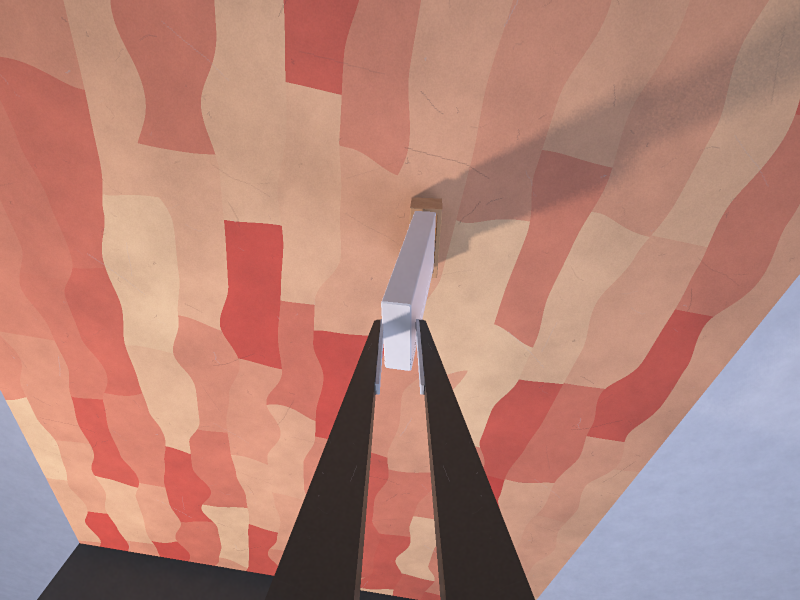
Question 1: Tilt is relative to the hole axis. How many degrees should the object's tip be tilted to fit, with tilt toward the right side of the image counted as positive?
-6°

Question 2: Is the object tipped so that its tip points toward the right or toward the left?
Its tip points toward the right.

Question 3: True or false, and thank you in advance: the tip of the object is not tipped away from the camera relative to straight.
True

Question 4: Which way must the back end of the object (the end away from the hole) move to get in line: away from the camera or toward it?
Toward it

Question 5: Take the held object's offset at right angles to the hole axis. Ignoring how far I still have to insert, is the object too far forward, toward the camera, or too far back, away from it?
It's too far forward.
